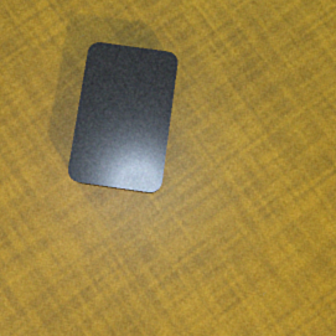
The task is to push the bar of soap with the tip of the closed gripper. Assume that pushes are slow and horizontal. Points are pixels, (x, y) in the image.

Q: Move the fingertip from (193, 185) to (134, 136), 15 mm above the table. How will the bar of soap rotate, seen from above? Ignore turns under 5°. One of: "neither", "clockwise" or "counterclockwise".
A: clockwise
